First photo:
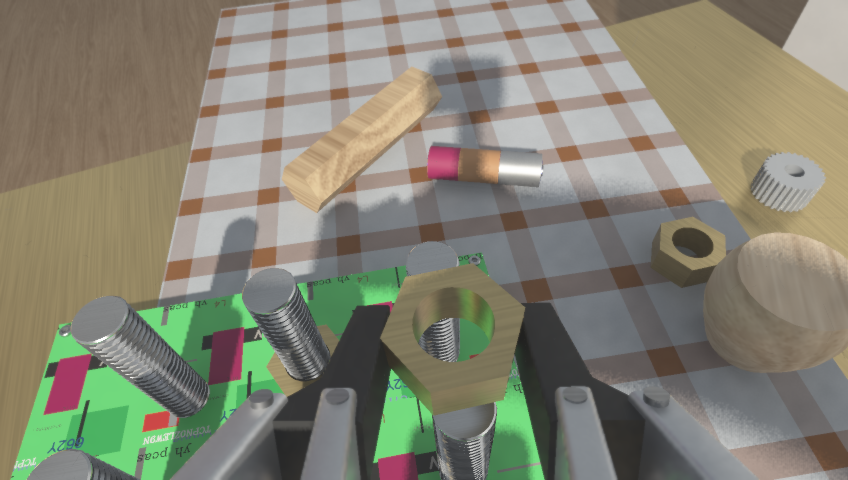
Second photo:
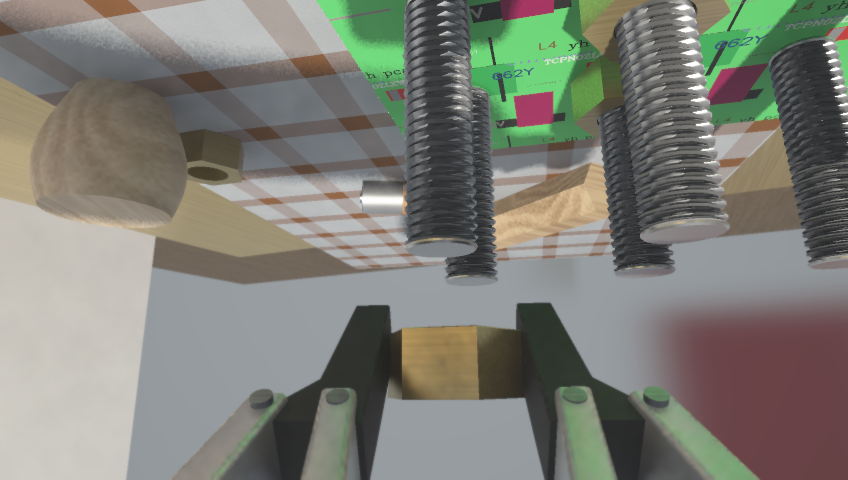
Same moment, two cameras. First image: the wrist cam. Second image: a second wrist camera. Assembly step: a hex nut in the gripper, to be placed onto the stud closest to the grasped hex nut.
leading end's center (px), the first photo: [454, 351]
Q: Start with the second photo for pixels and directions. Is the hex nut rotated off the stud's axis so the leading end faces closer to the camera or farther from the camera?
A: farther
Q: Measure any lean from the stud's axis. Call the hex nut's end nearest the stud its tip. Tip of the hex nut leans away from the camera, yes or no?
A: Yes
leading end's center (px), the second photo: [452, 332]
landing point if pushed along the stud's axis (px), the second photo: [451, 256]
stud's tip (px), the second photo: [441, 250]
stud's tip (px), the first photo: [464, 406]
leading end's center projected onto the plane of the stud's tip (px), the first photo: [454, 381]
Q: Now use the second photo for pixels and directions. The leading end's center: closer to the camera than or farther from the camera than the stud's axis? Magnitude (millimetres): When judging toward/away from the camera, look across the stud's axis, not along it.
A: farther, 8.0 mm
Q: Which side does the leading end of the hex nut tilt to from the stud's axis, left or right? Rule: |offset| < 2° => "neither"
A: neither
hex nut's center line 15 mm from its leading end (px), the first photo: [453, 326]
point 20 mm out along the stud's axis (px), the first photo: [464, 380]
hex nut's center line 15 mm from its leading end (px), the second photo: [454, 389]
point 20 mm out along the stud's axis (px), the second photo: [442, 326]
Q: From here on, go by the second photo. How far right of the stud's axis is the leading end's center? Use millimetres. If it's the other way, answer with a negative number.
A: +2.6
